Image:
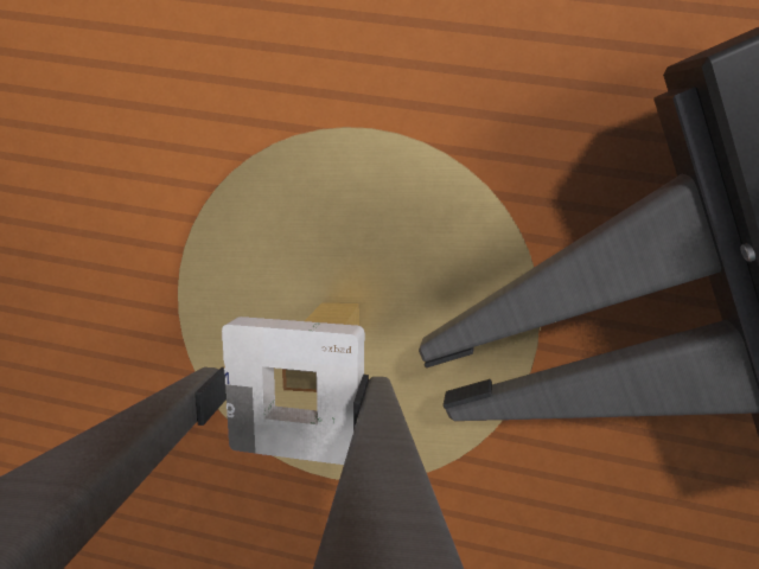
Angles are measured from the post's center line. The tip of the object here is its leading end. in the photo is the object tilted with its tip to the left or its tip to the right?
right
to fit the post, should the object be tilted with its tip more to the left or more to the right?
left
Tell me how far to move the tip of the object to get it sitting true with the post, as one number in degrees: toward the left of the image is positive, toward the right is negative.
3°
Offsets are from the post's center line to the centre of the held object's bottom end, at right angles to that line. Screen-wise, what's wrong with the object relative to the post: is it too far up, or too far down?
It's too far down on the screen.
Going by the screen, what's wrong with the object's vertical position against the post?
It's low
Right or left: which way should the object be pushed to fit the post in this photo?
It should be pushed to the left.
